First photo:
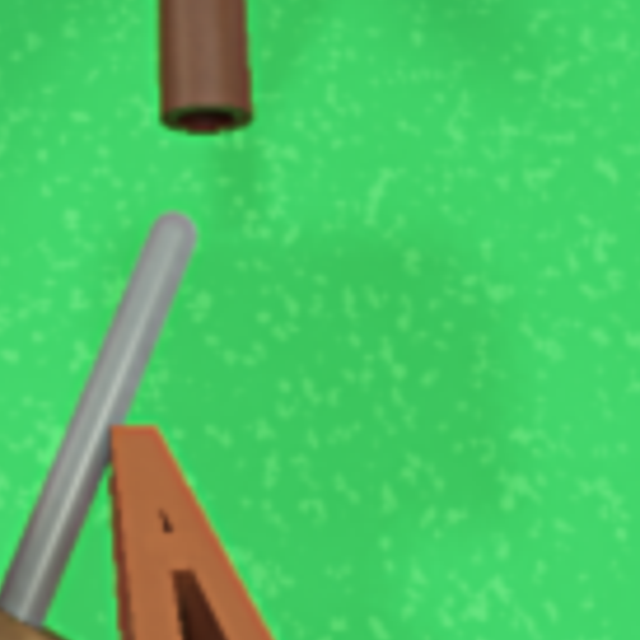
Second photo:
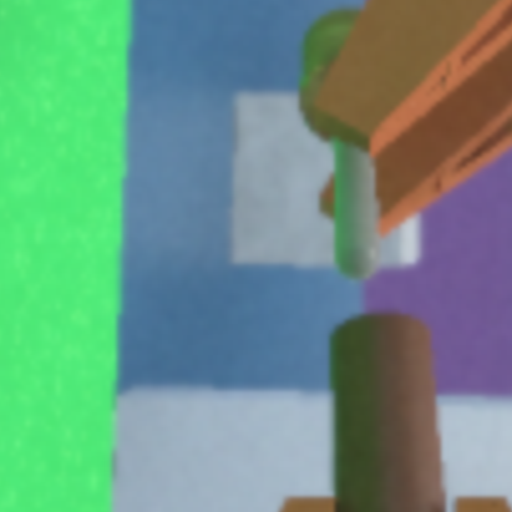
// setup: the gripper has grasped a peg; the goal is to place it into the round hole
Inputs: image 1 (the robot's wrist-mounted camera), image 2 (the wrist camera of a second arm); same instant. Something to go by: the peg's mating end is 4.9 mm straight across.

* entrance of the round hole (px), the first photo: (206, 120)
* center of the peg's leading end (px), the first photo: (182, 214)
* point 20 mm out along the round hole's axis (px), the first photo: (214, 317)
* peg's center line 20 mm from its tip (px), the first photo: (105, 401)
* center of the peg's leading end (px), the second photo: (358, 269)
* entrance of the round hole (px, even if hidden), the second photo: (380, 338)
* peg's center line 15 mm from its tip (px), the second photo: (354, 196)
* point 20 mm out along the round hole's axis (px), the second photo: (370, 173)
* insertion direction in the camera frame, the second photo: [0.06, 0.71, -0.70]
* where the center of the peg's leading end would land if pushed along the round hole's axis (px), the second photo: (362, 352)
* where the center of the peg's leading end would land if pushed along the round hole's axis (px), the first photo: (179, 125)

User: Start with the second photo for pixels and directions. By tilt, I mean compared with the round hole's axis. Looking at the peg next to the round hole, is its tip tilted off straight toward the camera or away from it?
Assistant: Its tip is tilted off toward the camera.

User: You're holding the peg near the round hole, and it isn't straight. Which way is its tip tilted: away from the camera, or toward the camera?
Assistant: toward

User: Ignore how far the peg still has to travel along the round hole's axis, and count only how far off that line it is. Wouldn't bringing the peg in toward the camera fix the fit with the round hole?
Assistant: Yes

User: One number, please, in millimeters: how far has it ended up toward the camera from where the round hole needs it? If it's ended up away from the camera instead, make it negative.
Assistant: -2.5 mm
